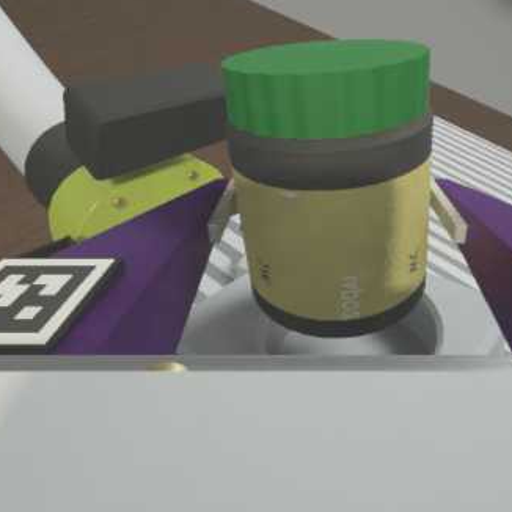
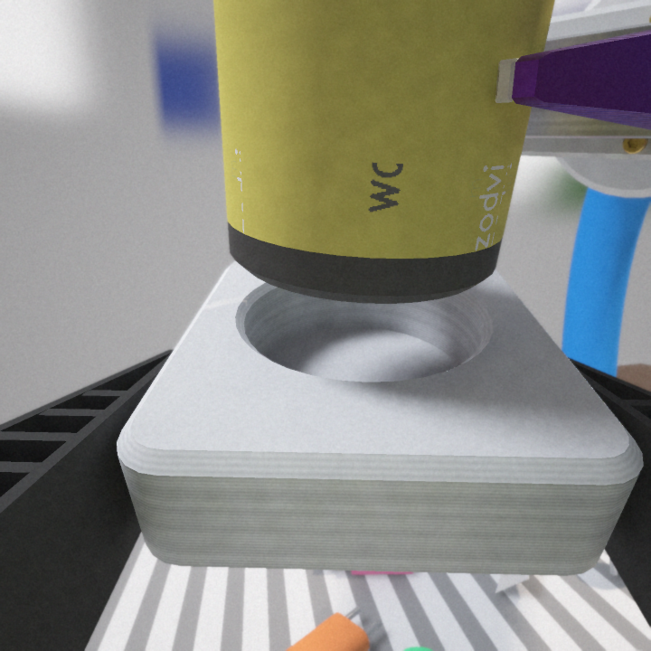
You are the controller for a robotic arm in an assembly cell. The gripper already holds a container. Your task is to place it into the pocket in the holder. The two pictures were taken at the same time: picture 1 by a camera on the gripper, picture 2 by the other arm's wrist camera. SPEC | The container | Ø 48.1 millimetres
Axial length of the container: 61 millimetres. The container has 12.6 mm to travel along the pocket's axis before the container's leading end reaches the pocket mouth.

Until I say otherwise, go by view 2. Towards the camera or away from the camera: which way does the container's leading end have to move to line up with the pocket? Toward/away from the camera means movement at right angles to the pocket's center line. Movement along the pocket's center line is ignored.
Away

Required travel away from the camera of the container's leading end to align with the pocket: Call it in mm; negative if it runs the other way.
3.7

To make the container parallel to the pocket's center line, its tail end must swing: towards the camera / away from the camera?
Towards

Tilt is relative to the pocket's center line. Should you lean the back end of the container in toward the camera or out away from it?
toward

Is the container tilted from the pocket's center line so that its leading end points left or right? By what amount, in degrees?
2° left

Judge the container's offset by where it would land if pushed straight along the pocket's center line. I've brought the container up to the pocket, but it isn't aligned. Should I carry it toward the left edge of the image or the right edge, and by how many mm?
The right edge, 0.7 mm

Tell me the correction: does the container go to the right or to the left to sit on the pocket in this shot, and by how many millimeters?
To the right, 0.7 millimeters
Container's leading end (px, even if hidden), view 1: (337, 275)
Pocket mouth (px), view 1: (347, 319)
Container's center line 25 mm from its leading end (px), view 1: (332, 197)
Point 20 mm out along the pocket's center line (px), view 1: (344, 259)
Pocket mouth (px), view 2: (362, 308)
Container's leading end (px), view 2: (360, 256)
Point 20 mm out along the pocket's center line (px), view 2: (366, 212)
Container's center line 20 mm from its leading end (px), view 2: (369, 141)
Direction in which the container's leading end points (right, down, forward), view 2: [-0.05, 0.89, 0.45]
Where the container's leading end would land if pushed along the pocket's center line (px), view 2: (358, 316)
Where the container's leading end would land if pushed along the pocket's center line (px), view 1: (339, 312)
